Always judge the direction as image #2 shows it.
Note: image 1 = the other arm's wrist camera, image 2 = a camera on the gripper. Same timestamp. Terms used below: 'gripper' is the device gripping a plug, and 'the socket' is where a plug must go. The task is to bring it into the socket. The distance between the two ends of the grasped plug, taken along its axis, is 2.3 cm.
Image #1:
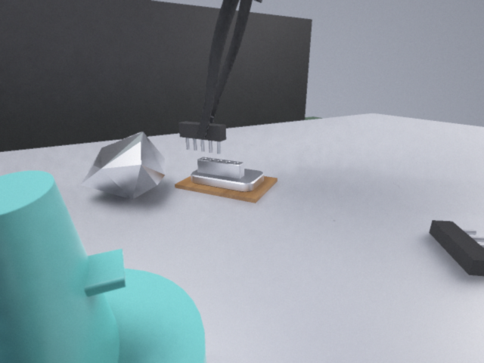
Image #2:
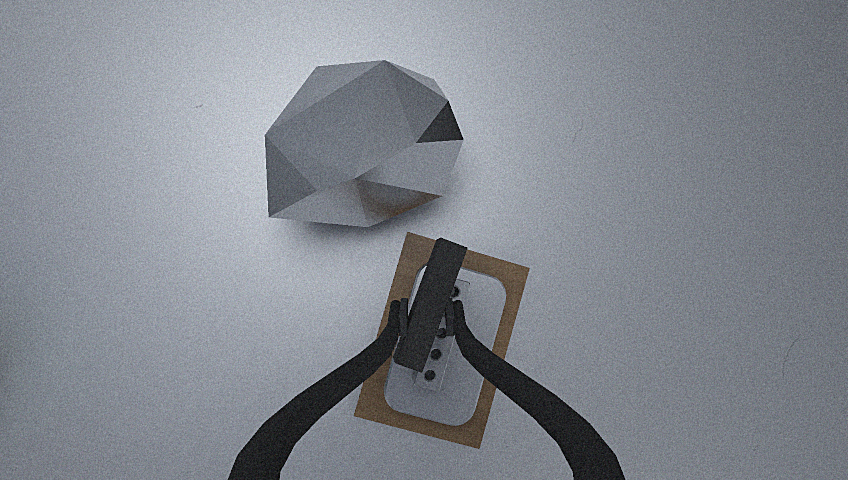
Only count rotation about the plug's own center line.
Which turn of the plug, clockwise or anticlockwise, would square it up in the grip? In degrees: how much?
anticlockwise, 20°

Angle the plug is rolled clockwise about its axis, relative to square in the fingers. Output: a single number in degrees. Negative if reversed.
20
